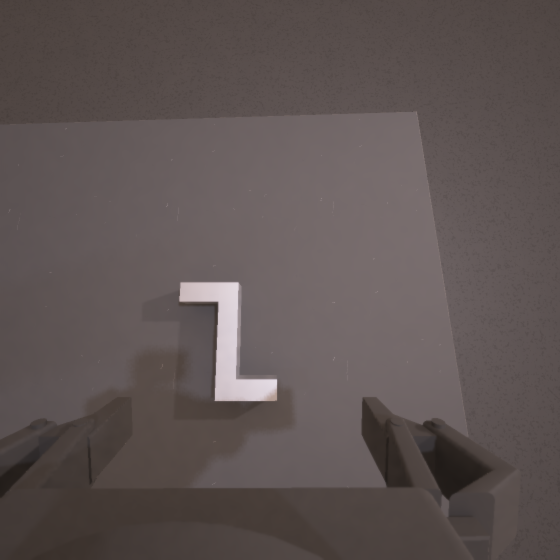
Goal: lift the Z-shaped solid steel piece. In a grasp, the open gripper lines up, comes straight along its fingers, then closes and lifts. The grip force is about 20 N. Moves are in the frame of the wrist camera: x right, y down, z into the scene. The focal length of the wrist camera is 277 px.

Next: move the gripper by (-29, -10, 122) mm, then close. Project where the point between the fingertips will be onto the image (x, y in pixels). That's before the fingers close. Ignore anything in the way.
(231, 337)

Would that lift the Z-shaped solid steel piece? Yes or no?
Yes

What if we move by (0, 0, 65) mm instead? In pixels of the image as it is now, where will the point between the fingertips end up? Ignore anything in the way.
(258, 369)

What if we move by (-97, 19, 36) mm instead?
(87, 419)
